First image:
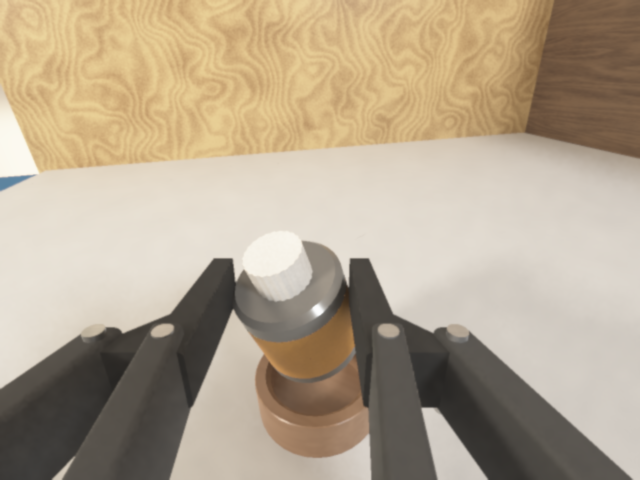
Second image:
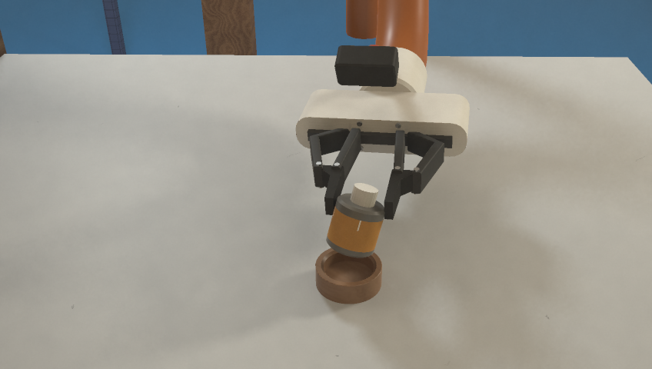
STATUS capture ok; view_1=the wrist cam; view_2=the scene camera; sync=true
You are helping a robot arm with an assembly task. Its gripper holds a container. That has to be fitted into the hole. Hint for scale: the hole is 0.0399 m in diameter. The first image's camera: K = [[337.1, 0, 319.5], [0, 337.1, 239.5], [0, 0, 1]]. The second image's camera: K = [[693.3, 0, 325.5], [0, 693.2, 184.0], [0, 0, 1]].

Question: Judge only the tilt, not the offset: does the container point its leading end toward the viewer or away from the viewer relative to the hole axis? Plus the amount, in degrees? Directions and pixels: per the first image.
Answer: 15 degrees away
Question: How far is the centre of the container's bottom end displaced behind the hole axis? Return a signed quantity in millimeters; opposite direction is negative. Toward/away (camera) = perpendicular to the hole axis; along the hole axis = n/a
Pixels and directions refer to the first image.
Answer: 0
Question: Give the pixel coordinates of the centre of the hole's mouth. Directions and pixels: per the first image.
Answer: (317, 369)
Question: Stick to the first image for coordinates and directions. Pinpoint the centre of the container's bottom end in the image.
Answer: (314, 338)
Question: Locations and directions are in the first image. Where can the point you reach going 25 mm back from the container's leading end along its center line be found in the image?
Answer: (296, 301)
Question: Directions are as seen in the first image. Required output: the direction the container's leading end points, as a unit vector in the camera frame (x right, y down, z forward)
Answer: [0.25, 0.71, 0.66]
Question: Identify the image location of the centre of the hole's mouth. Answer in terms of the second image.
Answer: (348, 264)
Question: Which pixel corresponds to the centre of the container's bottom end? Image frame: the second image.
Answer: (349, 247)
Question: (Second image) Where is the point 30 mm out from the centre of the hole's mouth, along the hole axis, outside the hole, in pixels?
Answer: (348, 233)
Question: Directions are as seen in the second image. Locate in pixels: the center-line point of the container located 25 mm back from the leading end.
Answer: (357, 218)
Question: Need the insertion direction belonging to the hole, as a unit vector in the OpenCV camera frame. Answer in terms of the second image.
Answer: [0.01, 0.85, 0.52]
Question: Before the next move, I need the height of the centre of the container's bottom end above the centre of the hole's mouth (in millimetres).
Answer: 17
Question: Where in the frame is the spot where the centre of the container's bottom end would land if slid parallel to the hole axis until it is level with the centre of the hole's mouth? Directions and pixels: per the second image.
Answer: (349, 264)
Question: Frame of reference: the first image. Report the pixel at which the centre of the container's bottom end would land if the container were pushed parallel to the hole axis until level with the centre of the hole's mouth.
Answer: (316, 368)
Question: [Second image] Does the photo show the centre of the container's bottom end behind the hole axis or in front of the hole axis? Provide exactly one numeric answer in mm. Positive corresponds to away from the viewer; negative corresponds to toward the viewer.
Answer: 0
